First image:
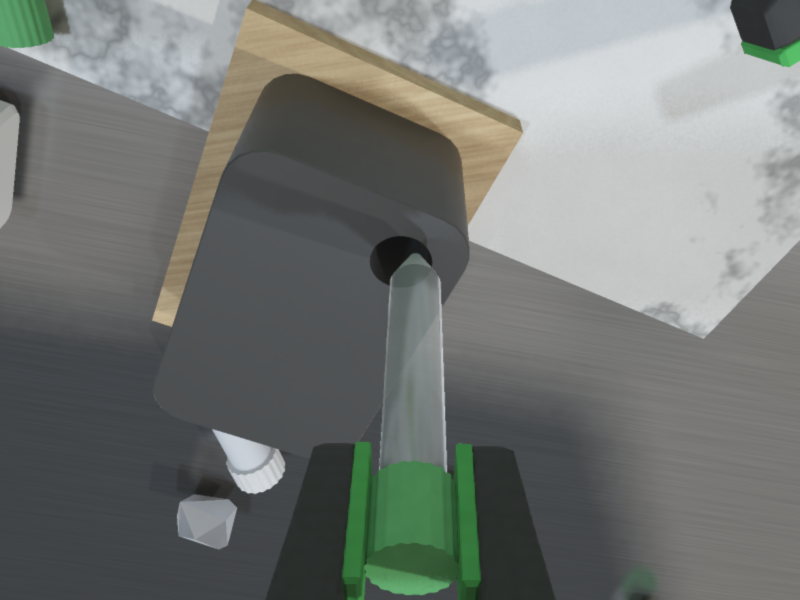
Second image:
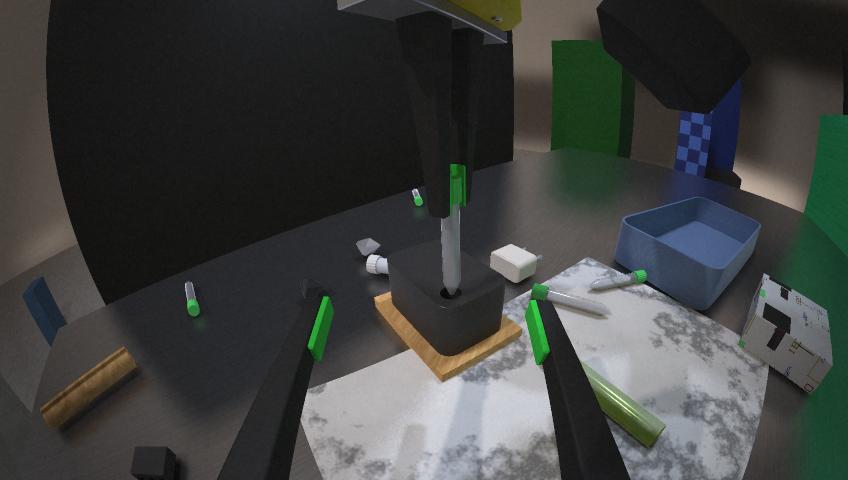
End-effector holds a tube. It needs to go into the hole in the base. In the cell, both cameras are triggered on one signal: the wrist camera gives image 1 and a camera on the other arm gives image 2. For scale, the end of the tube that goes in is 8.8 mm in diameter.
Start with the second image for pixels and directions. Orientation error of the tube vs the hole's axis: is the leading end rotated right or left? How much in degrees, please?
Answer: 1 deg right
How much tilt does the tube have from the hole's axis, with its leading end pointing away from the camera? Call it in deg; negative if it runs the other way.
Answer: 0
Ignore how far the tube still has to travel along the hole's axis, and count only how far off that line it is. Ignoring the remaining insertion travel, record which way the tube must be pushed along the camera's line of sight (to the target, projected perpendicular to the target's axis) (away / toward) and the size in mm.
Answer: Away, 3.5 mm
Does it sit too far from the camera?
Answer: No.
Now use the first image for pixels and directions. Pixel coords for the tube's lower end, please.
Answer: (415, 258)
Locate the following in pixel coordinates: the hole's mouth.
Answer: (400, 262)
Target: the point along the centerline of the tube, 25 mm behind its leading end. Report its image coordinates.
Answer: (414, 350)
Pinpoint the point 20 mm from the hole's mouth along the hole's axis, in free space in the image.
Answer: (397, 331)
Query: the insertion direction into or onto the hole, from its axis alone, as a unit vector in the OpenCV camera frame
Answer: [0.03, -0.61, 0.79]
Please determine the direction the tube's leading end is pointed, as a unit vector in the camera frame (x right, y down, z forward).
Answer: [0.02, -0.62, 0.78]
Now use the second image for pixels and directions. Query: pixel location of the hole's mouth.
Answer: (450, 292)
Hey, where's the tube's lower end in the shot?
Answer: (451, 294)
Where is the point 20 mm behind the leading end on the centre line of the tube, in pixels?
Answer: (451, 260)
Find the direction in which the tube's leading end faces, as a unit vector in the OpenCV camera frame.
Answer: [0.06, 0.90, 0.42]
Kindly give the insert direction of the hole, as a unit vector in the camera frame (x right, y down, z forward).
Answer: [0.04, 0.90, 0.43]
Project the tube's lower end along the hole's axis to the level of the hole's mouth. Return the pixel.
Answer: (451, 296)
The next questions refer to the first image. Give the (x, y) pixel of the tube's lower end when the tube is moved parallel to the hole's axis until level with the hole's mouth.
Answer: (415, 252)
